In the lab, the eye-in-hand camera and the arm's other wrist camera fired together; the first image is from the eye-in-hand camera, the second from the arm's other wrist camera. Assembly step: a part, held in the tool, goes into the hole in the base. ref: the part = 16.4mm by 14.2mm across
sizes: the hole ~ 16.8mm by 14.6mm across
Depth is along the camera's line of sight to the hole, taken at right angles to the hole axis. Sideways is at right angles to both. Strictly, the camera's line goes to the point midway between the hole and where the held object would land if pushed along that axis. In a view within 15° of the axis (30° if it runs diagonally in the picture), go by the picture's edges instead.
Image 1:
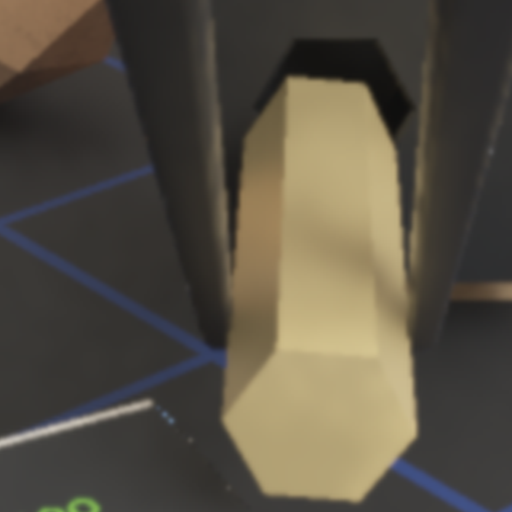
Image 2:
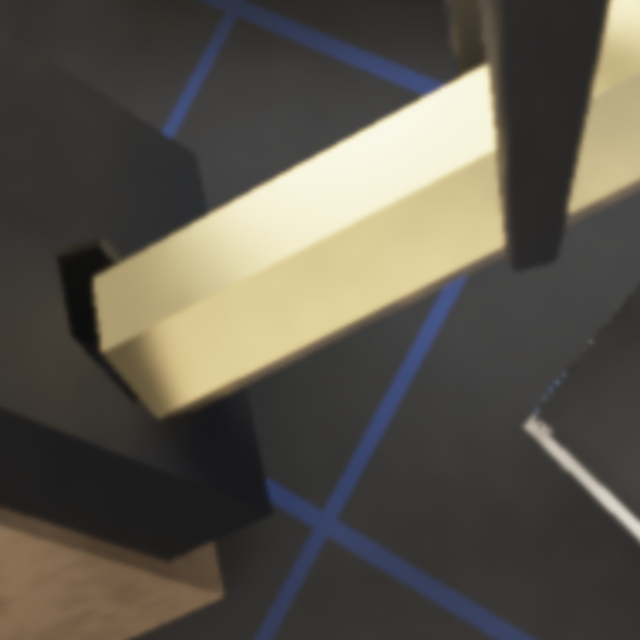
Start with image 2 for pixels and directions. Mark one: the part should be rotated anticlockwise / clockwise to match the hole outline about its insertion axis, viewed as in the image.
anticlockwise

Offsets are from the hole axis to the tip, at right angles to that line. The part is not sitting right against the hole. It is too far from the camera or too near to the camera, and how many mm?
Too far from the camera, by 2.2 mm.

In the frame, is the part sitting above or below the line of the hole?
Below

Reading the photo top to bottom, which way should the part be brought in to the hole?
Toward the top

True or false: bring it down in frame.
False
